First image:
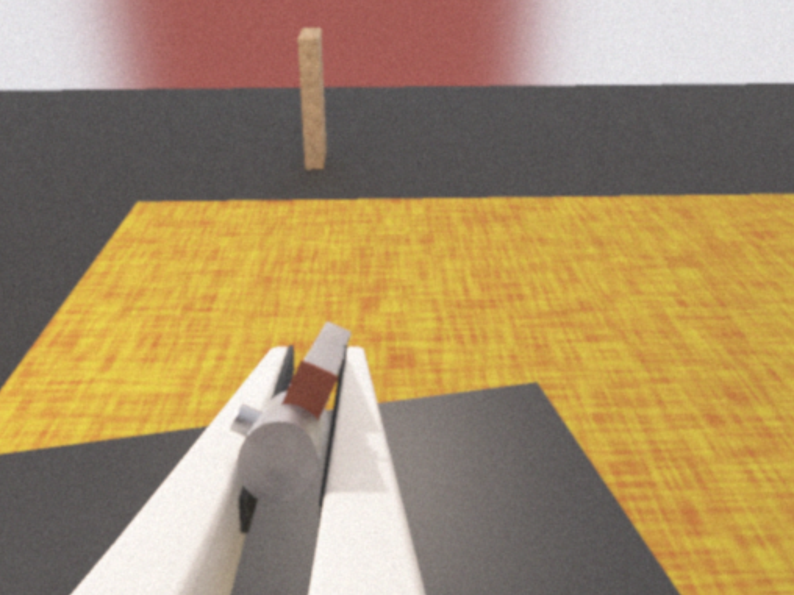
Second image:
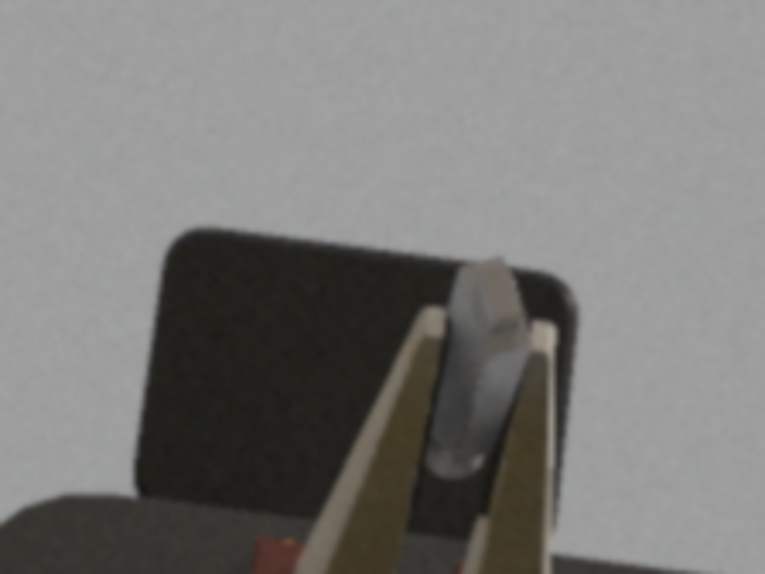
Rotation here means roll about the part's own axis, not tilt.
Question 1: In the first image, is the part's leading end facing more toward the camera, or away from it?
Away
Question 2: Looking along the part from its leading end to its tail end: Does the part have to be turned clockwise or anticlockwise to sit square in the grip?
Clockwise
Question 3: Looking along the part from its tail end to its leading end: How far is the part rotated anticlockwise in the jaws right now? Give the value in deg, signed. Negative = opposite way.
-24
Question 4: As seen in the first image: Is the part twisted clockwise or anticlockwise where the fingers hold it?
Clockwise
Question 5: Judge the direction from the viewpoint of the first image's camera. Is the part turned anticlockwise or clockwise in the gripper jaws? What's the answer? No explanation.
Clockwise
